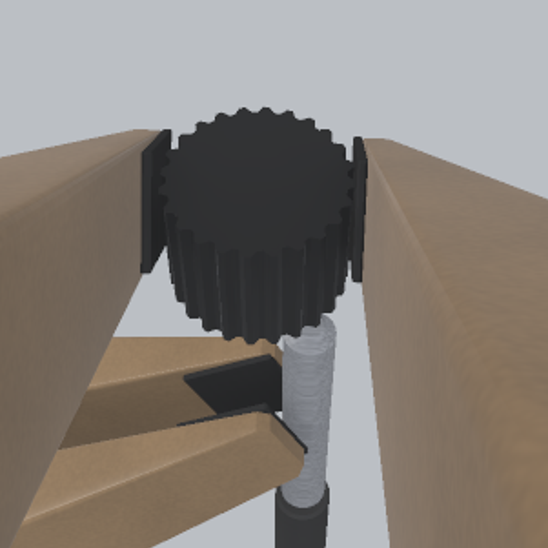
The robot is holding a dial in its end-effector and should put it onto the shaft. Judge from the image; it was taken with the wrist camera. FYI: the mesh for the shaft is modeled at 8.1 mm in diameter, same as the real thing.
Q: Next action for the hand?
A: Tilt the dial's back end 4° to the far side, pivoting on its leading end. Move the dial 7.5 mm right and 0.9 mm to the near side. Then push it straight on.
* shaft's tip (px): (310, 324)
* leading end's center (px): (259, 267)
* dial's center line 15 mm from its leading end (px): (257, 200)
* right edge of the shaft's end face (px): (324, 324)
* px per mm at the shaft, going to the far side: 5.5
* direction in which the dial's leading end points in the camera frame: [-0.02, 0.67, 0.74]
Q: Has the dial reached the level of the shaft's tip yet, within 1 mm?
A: no
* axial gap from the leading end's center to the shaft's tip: 12.3 mm
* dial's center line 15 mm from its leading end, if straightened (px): (258, 195)
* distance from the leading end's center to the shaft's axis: 7.5 mm
